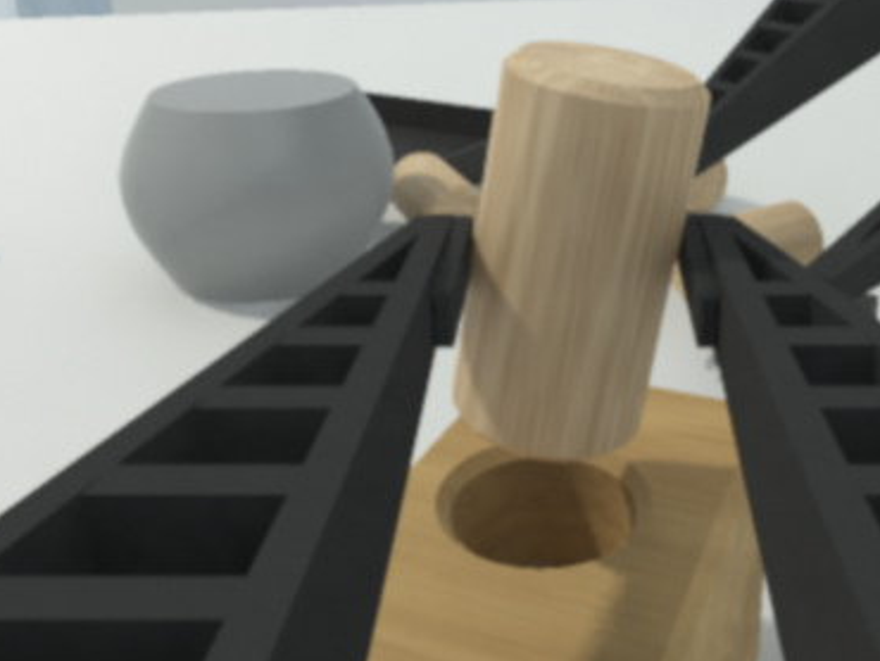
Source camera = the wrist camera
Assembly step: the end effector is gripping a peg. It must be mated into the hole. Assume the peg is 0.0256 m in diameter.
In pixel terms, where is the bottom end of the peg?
(544, 413)

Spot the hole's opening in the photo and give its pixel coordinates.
(543, 496)

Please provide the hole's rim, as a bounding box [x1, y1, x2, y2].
[450, 445, 636, 558]

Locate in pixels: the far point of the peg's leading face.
(544, 372)

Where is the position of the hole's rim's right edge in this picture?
(636, 495)

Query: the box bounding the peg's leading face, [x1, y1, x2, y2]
[463, 370, 624, 461]

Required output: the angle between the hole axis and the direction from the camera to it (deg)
55 degrees

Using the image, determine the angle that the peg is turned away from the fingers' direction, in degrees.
91 degrees

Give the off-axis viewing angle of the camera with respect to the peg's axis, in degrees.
59 degrees

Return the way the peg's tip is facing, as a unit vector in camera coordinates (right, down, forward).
[-0.17, 0.95, 0.27]

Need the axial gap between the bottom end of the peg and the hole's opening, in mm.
14 mm

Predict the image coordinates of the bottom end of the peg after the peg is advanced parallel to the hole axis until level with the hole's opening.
(545, 501)

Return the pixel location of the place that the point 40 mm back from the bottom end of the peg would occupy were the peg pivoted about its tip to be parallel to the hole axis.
(542, 123)

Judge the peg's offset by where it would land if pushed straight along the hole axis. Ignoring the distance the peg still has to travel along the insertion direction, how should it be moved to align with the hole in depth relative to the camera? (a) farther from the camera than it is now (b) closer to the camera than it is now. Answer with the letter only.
a

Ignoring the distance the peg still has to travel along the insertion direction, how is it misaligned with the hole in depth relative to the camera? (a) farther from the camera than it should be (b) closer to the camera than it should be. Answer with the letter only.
b

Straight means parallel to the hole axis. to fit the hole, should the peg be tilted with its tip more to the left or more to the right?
right

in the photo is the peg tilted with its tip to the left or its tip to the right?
left
